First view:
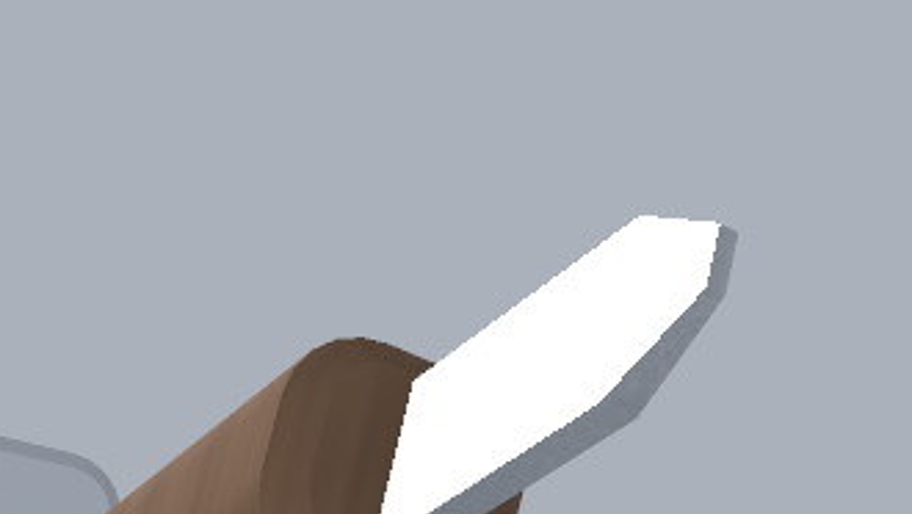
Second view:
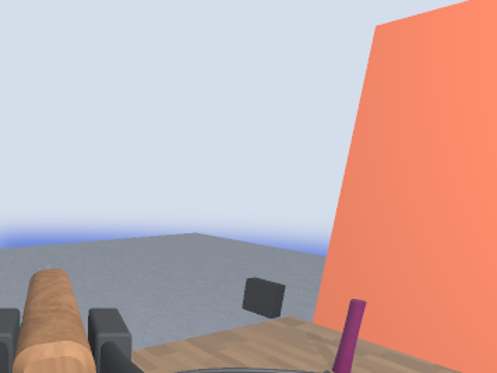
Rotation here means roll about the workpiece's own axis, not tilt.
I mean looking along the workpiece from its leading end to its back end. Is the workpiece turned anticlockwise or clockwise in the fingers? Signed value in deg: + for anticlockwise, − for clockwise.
-8
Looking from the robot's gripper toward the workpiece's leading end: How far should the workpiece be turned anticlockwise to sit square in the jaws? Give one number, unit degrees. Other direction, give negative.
-8
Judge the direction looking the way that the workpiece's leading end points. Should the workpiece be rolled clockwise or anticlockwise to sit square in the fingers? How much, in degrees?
8° clockwise
